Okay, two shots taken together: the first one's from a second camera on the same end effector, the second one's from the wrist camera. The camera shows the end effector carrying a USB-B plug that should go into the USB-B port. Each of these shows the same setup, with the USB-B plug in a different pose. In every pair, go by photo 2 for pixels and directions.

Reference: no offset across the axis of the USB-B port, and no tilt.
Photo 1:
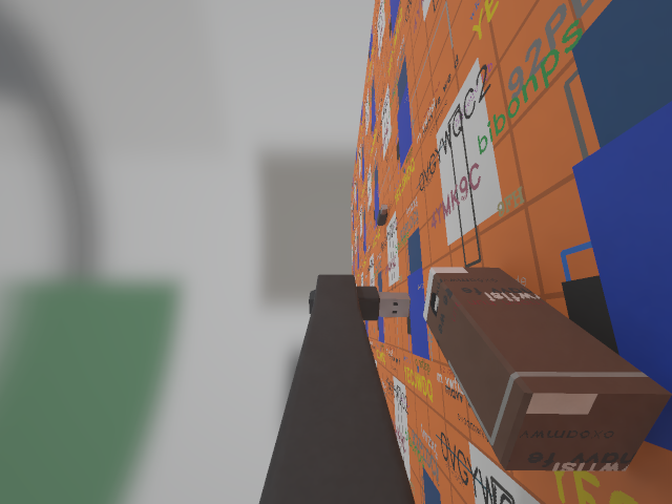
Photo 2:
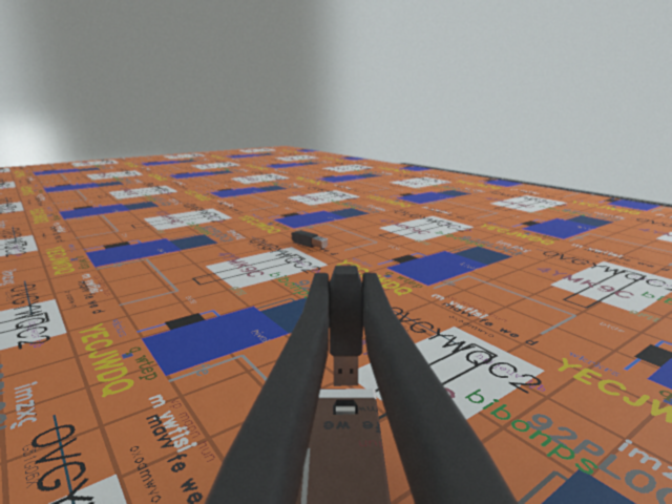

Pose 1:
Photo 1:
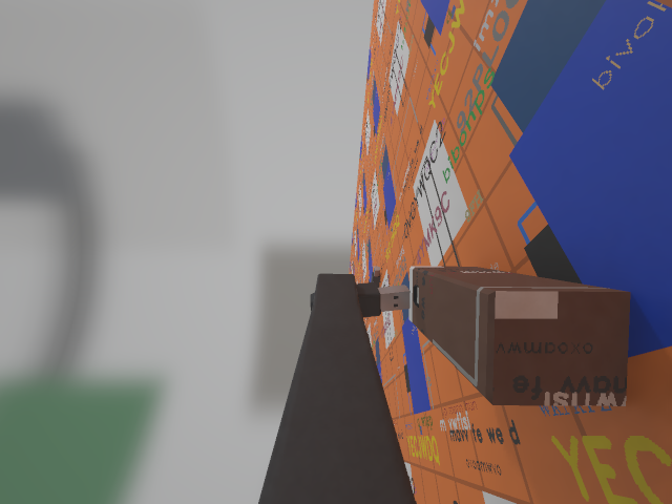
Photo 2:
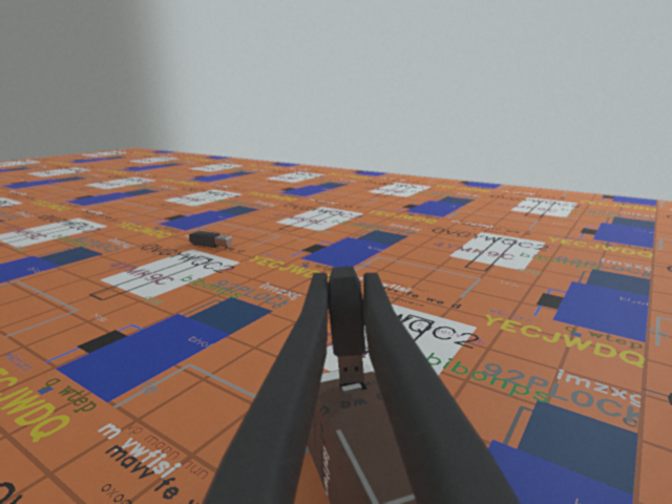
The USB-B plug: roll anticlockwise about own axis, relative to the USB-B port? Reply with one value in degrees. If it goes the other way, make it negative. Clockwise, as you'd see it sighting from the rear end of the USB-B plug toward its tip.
-19.2

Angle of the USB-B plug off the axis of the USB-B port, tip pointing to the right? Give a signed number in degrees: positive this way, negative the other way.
4.4
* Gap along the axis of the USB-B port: 3.5 mm

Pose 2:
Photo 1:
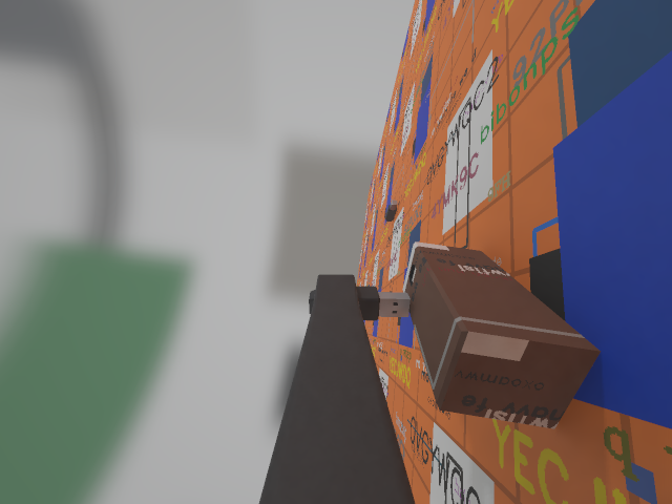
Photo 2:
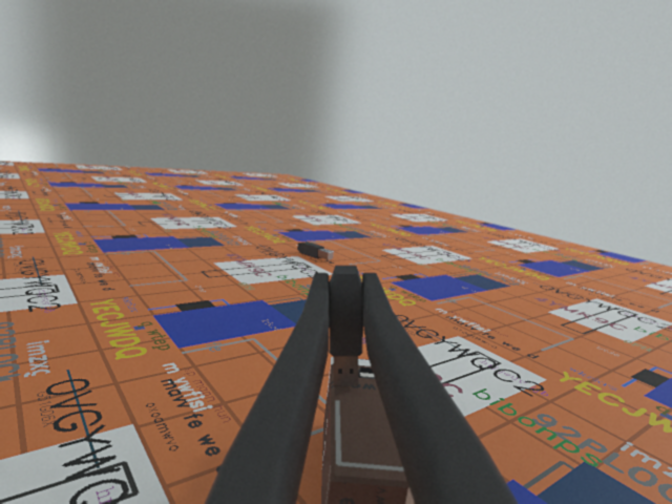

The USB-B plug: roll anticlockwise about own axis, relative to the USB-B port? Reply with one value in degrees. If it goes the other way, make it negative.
0.0

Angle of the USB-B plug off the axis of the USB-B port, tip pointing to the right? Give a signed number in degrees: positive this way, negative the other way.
5.6
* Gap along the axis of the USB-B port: 1.4 mm

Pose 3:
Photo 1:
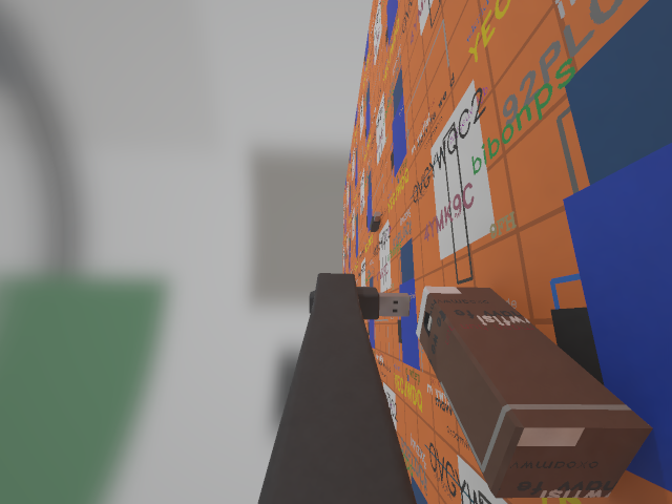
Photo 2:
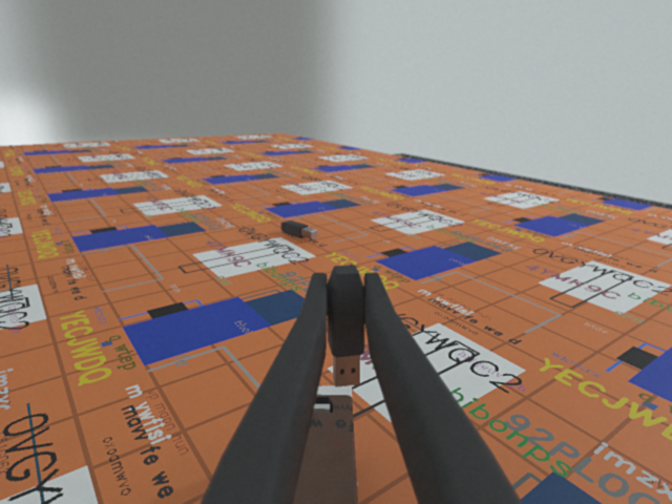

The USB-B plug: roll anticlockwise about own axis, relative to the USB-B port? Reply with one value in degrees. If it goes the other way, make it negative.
9.6

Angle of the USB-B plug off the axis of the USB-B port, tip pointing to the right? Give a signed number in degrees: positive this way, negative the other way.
1.7
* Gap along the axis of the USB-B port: 8.9 mm
